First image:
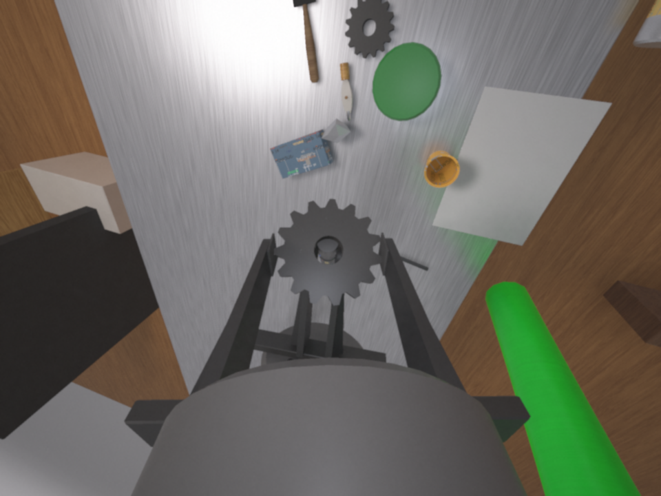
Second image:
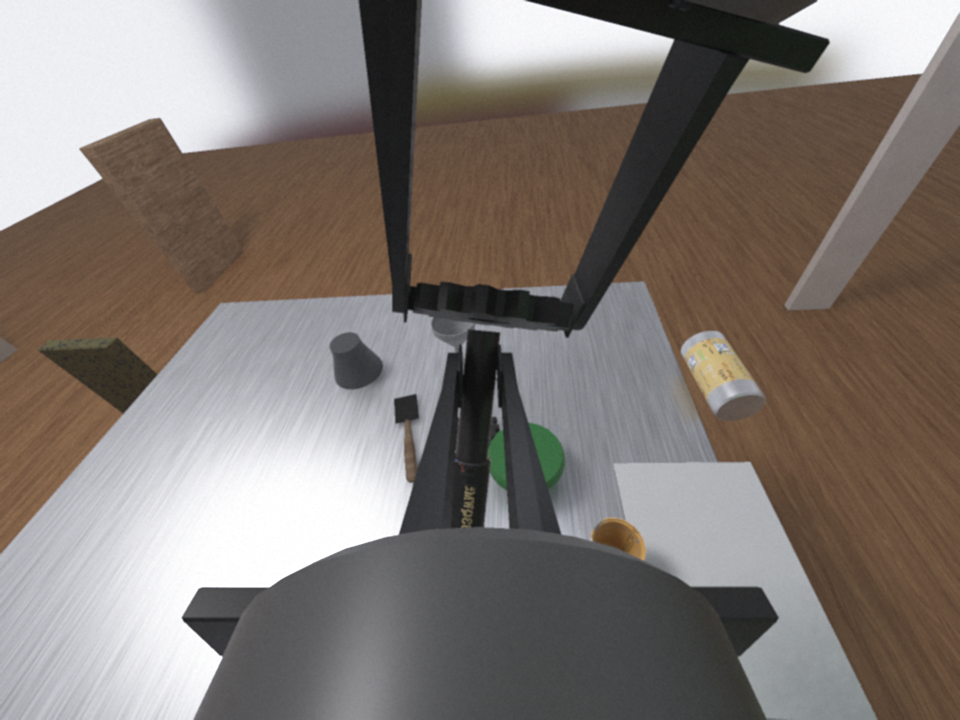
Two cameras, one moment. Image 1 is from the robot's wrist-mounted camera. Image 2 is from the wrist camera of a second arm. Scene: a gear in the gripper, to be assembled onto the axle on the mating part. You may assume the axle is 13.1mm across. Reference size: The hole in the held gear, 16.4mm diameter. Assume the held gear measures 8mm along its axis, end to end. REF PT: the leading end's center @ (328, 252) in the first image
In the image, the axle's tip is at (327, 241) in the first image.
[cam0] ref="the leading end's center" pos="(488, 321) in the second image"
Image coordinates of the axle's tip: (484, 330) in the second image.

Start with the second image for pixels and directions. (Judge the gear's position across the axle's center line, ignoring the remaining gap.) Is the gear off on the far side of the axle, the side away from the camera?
No
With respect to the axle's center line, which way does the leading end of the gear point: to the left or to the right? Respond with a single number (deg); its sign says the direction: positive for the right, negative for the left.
-1
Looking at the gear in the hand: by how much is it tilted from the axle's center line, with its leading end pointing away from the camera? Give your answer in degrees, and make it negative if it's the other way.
-3
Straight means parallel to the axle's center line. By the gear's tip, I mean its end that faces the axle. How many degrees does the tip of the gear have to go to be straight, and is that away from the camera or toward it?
3°, away from the camera
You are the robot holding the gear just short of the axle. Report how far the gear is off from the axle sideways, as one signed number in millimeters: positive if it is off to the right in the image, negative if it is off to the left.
+1.5 mm
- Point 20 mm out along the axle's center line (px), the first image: (327, 235)
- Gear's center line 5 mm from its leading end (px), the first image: (328, 251)
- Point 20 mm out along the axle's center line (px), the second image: (489, 279)
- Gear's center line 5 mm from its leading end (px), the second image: (490, 307)
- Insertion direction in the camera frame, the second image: [-0.10, 0.99, 0.10]
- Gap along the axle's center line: 3.9 mm
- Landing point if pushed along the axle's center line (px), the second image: (487, 331)
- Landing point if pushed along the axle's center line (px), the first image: (328, 253)
